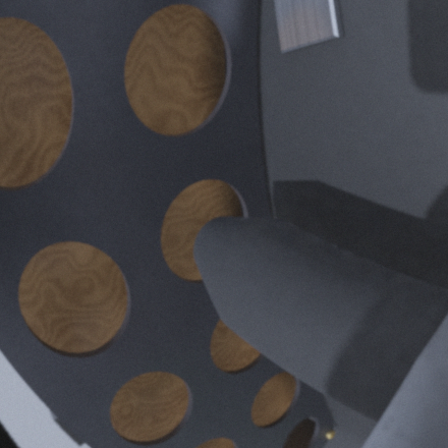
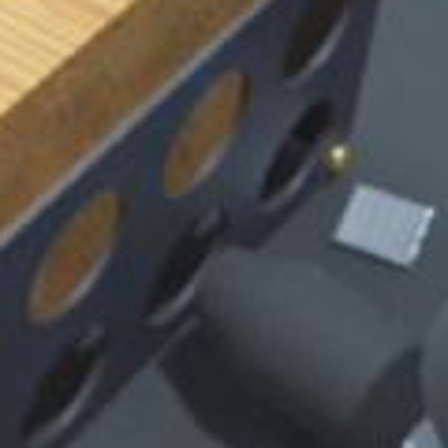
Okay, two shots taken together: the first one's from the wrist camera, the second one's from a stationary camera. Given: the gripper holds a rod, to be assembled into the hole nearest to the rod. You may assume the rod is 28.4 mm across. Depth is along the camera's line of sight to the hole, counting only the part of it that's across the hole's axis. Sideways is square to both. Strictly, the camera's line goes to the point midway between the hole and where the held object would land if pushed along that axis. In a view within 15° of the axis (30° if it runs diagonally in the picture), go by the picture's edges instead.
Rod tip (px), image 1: (219, 245)
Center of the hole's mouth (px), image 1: (207, 233)
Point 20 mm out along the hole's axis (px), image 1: (256, 267)
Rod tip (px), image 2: (214, 278)
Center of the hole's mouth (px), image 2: (187, 265)
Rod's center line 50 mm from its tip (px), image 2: (413, 414)
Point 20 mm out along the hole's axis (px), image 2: (266, 315)
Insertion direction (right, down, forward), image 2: [-0.78, -0.47, 0.40]
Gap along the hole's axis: 7 mm
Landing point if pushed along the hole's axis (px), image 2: (188, 262)
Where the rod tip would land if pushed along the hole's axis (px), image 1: (204, 235)
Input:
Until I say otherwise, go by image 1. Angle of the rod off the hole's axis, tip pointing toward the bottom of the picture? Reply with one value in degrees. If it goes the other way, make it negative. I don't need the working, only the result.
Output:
-1
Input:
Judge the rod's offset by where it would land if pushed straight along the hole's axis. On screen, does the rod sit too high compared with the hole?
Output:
No
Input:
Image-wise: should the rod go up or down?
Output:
Up
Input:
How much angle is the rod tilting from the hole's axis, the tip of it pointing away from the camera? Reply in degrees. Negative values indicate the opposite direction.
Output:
-2
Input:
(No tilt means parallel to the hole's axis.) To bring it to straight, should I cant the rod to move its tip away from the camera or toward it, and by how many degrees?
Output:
Tip away from the camera, 2°
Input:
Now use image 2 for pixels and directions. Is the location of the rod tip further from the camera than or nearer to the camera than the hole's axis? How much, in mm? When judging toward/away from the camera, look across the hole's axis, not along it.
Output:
Nearer, 1 mm
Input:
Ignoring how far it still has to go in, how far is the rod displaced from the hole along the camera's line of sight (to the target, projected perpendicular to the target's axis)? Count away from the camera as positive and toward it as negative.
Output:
-1 mm
